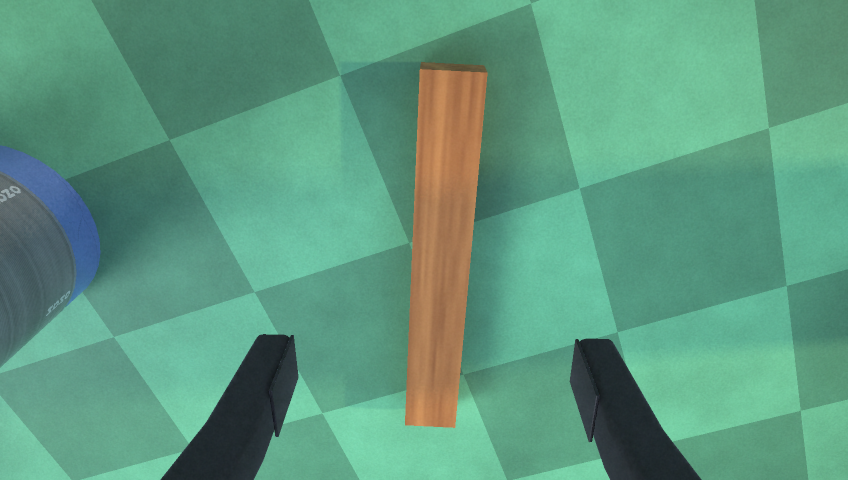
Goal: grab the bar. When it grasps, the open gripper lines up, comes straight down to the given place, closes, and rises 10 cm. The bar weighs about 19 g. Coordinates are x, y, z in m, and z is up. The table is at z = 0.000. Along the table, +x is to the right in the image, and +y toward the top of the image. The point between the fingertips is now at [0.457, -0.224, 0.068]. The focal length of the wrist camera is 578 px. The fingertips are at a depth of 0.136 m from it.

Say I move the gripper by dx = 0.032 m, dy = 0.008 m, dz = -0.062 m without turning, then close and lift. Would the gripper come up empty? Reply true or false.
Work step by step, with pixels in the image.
Open fingertips: [433, 221] and [633, 223]
Their height above the table: 0.005 m
Way in: a finger hits the bar at [432, 248].
Answer: true

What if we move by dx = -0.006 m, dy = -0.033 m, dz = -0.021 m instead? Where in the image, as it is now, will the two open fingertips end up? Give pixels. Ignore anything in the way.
[301, 404] and [523, 408]
